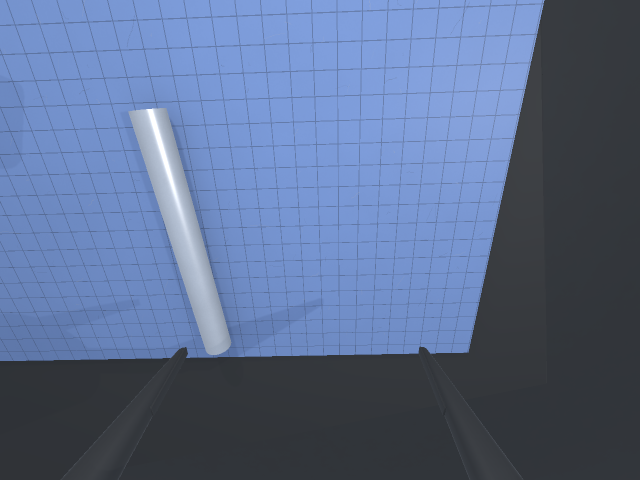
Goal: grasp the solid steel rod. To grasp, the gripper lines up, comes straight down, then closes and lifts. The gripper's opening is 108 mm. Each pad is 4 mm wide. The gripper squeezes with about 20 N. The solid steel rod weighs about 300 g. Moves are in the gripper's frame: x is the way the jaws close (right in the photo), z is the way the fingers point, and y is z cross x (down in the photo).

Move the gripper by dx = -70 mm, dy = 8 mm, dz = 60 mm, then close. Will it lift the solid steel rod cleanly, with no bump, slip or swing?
Yes

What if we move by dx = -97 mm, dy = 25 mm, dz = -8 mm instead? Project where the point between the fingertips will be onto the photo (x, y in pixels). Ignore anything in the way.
[100, 402]

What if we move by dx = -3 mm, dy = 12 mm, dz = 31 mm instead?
[301, 326]
